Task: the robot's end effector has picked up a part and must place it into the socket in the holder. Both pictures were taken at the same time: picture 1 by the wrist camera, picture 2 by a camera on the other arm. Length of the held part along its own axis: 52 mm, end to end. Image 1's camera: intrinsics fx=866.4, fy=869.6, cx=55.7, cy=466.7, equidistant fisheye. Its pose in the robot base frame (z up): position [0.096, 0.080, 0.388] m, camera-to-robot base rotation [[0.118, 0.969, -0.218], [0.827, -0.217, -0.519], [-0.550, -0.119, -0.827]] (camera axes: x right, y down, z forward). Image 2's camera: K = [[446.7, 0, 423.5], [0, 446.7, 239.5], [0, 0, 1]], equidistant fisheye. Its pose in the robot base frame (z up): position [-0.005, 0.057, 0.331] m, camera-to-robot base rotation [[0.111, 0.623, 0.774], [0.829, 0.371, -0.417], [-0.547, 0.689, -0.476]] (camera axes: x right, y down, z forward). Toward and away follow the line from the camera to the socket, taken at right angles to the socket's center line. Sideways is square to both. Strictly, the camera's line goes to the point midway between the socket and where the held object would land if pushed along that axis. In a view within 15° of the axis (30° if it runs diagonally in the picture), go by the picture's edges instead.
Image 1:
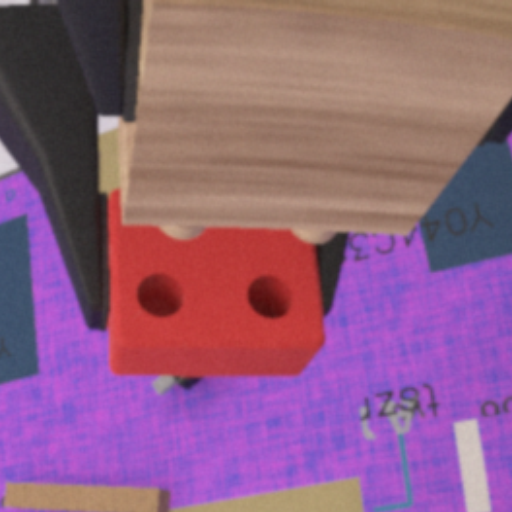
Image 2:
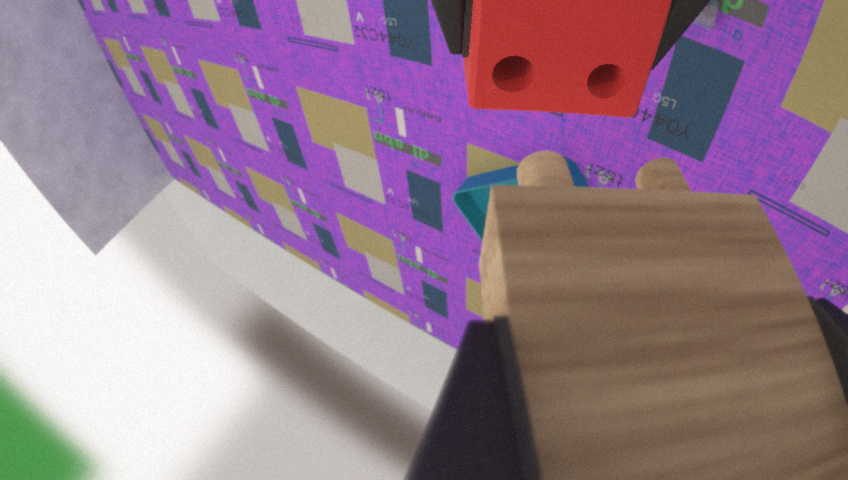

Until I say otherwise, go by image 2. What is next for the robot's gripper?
It's lined up and straight, so slide it straight in.

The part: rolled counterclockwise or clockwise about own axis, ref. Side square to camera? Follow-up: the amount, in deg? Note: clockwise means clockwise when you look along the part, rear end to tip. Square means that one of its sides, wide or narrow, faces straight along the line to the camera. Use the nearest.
clockwise, 32 deg
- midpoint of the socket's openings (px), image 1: (216, 295)
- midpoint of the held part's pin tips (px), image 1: (247, 219)
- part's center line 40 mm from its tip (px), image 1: (320, 38)
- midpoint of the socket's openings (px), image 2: (561, 77)
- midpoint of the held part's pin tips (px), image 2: (601, 170)
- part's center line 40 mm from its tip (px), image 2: (681, 442)
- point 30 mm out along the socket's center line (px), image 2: (607, 185)
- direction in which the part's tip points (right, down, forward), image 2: [0.00, -0.78, 0.63]
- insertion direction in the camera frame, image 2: [0.00, -0.78, 0.63]
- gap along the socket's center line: 26.7 mm
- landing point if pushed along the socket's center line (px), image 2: (561, 77)
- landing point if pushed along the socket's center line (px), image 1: (216, 295)
